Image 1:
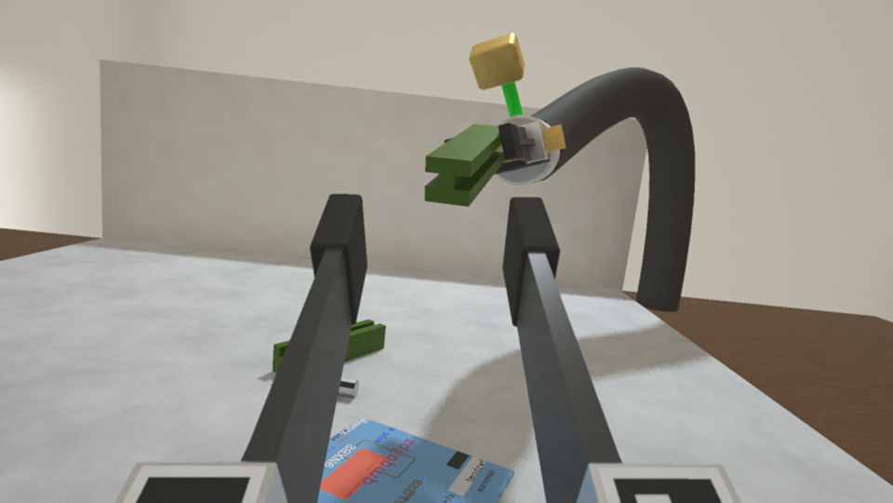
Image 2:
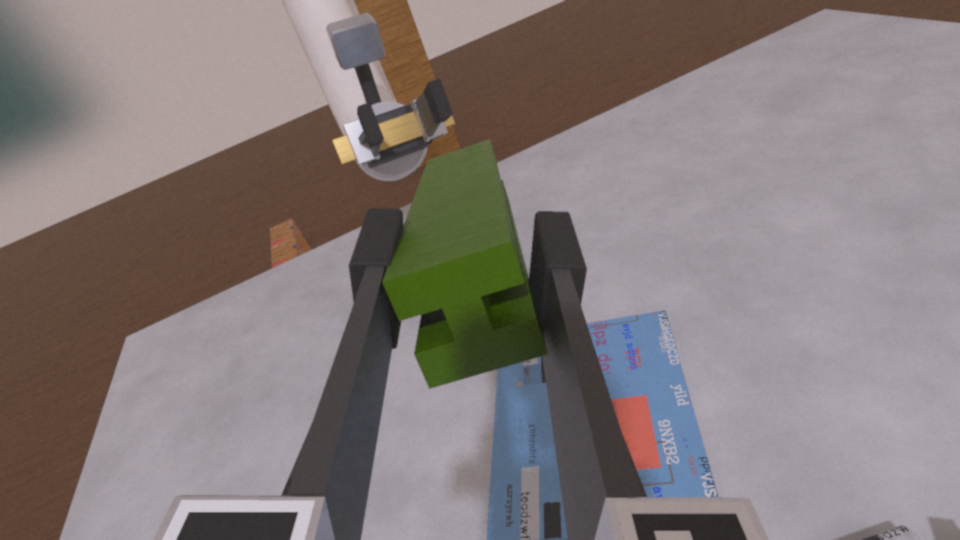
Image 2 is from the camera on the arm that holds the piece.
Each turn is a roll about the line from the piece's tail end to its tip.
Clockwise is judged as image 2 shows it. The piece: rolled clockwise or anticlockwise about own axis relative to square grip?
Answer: anticlockwise

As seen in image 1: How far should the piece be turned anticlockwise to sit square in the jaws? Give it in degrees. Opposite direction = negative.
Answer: 20
